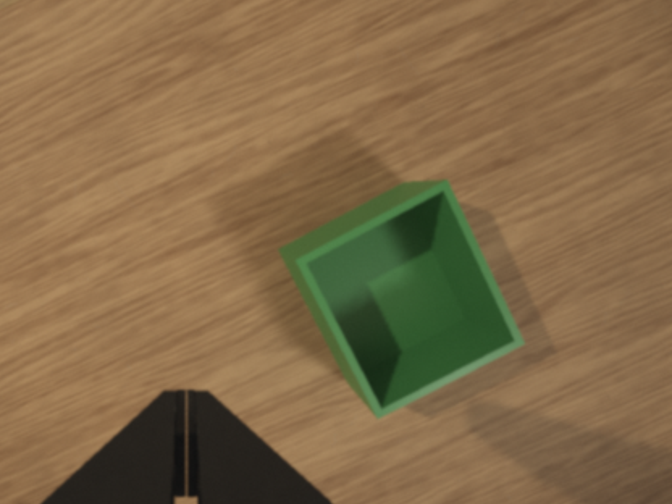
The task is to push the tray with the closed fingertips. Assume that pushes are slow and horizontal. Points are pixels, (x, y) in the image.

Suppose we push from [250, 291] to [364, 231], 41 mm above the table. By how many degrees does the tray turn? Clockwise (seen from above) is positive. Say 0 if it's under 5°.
34

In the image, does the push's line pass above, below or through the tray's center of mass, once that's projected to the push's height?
Above it

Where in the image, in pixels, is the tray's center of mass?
[388, 291]
